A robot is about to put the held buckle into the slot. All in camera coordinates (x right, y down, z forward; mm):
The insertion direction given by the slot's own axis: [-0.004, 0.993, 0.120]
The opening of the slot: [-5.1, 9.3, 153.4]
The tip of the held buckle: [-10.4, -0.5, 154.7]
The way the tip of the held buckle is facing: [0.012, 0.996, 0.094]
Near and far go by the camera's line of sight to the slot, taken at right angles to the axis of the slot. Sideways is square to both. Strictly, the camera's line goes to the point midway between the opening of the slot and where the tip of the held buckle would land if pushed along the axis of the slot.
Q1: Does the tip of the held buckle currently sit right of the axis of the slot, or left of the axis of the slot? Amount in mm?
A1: left, 5.2 mm
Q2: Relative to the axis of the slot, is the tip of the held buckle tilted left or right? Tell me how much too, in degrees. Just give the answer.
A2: right, 1 degree
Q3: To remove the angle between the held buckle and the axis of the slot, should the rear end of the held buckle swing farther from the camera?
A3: no
